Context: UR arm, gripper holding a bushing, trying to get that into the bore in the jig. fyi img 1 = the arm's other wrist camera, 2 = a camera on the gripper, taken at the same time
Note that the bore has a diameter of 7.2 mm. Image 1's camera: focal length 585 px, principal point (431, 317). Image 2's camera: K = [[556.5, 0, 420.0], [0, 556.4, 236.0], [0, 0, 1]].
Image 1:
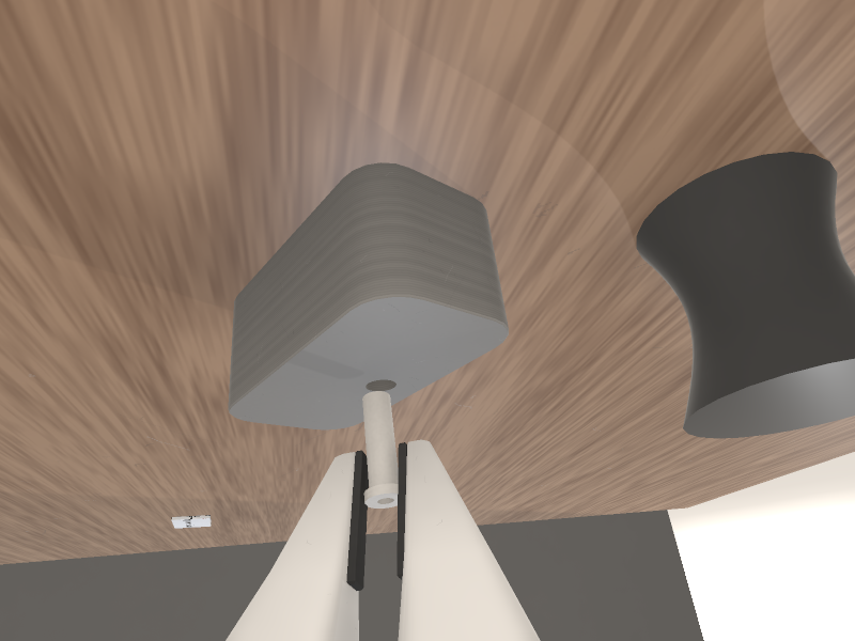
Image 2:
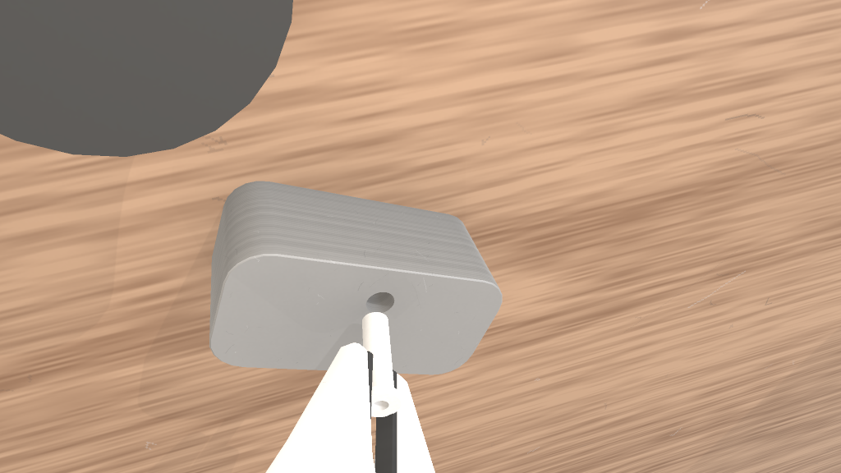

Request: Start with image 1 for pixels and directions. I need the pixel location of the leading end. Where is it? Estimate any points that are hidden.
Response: (376, 398)

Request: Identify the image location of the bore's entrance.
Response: (381, 385)

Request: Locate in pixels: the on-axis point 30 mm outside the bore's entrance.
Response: (390, 518)

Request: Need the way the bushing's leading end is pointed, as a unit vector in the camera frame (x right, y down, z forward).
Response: [-0.14, -0.80, 0.59]

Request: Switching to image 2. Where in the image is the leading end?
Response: (375, 321)

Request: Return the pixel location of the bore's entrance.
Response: (380, 302)

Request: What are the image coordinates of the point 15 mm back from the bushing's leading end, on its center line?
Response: (378, 371)

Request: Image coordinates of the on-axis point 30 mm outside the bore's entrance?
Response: (410, 403)

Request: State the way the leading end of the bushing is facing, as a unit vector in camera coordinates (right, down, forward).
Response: [-0.11, -0.63, 0.77]

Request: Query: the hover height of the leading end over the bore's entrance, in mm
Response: 3.9

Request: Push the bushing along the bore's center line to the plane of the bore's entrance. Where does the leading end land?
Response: (371, 309)

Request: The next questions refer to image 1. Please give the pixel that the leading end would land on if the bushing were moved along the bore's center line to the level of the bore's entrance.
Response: (375, 382)

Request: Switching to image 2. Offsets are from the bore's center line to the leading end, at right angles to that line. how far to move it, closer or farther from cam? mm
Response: closer, 1.5 mm

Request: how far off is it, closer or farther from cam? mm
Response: farther, 1.5 mm

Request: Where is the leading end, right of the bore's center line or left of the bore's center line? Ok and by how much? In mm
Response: 2.4 mm left

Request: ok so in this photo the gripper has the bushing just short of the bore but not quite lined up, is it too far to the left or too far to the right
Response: too far to the left

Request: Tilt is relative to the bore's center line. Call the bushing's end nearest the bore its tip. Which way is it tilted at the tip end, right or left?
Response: right

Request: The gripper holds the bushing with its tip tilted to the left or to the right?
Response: The tip is tilted to the right.

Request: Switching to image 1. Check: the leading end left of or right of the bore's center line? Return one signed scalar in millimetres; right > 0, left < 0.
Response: -1.3

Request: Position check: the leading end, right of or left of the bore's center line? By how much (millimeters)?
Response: 1.3 mm left

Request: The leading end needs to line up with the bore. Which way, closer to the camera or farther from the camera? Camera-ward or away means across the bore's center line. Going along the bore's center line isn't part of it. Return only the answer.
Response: Farther
